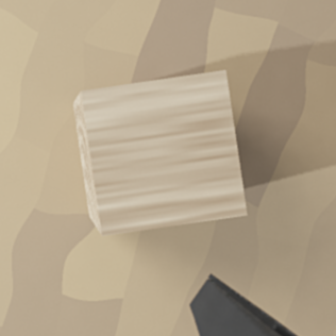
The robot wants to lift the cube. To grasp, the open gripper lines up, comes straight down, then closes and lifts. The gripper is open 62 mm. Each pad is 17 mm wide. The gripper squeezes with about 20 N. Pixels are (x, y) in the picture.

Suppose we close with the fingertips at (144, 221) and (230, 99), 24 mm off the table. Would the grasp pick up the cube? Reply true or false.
false
